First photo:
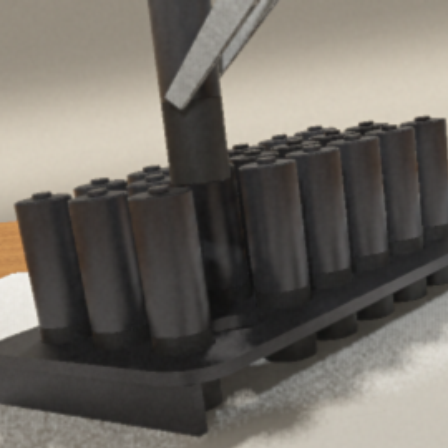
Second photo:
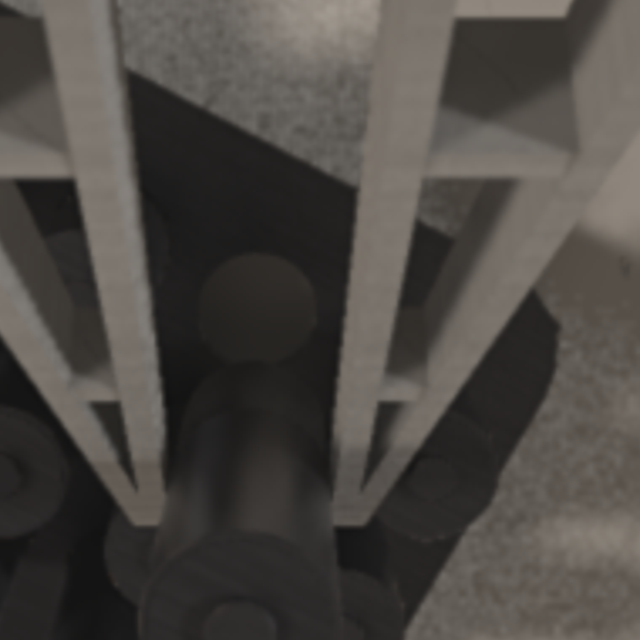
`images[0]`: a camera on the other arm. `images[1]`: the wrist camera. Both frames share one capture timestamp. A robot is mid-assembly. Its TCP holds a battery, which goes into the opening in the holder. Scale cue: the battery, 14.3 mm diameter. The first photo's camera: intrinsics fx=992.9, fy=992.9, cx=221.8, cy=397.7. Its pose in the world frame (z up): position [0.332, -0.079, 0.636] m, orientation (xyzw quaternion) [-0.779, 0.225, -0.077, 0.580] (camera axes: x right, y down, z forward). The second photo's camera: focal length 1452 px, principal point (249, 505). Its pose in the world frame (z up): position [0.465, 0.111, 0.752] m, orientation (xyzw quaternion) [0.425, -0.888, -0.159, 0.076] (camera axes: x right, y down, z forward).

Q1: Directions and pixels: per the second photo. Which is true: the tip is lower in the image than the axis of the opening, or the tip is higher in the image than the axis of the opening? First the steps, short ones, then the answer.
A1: Tip at (253, 428), opening at (257, 313)
Gap along the axis ≈ 34.6 mm
Pushed straight in, it lands at (252, 345)
Its miss has a component of 31.5 px down in the image
Scale that way ≈ 7.92 px/mm
Offset = 31.5 / 7.92 = 4.0 mm
Final answer: lower
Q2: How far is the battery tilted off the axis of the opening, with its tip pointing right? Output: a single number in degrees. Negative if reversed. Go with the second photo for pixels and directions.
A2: +1
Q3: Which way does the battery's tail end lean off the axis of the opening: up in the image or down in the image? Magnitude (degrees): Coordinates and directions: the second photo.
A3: up, 1°
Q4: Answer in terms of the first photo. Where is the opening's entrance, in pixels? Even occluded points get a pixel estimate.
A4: (236, 322)
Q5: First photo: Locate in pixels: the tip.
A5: (201, 181)
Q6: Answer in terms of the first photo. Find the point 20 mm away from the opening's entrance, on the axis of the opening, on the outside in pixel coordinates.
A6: (225, 241)
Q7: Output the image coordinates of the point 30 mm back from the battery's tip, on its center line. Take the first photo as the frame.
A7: (184, 47)
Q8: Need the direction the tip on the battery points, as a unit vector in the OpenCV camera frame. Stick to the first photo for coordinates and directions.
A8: [0.11, 0.95, 0.30]
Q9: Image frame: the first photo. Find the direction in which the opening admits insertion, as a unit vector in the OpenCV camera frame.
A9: [0.14, 0.94, 0.31]
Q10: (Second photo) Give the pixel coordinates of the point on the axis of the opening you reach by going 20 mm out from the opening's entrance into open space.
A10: (258, 354)
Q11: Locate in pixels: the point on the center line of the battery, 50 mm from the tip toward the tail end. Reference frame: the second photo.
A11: (240, 628)
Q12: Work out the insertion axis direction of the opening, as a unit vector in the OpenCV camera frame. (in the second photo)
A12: [0.00, -0.35, 0.94]
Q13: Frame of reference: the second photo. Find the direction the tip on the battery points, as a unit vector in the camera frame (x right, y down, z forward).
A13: [0.02, -0.33, 0.94]
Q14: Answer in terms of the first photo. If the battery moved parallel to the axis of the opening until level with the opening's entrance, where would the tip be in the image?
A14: (221, 323)
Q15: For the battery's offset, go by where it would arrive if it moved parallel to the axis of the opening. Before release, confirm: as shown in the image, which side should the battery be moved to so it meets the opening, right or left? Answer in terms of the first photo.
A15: Right
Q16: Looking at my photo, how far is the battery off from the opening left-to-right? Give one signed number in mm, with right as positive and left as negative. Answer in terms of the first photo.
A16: -3.7 mm
